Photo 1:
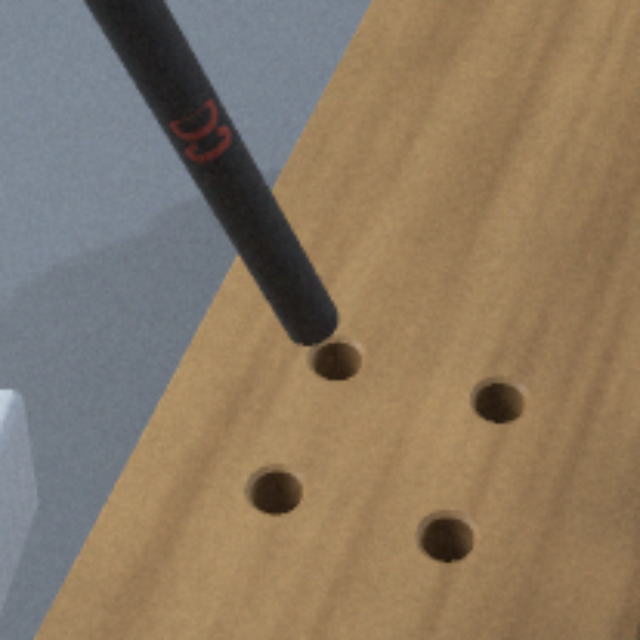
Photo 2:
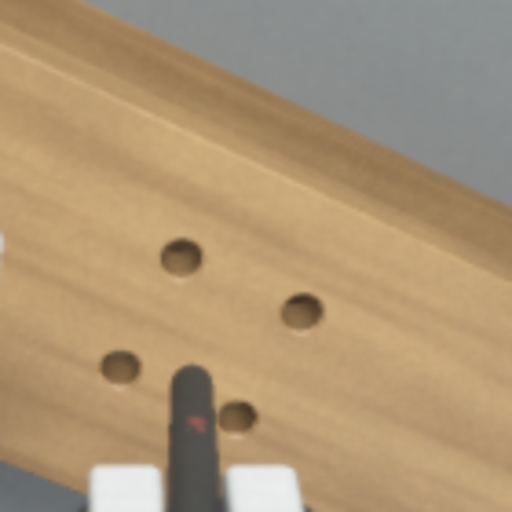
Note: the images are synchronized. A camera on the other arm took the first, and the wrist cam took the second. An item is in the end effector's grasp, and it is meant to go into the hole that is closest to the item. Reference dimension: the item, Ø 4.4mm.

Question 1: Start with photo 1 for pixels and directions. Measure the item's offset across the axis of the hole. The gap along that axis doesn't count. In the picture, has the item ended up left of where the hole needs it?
No
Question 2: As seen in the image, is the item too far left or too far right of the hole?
Too far right
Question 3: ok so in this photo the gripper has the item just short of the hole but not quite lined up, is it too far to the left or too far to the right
too far to the right
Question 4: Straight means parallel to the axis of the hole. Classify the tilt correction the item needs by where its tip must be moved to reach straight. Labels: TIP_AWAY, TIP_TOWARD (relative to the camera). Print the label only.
TIP_TOWARD
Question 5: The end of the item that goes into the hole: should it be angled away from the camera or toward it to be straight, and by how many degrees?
Toward the camera, 4°
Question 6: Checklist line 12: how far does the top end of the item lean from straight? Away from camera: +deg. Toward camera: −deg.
-4°
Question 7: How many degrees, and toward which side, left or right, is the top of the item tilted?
17 degrees, left
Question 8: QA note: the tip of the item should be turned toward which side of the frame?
Left
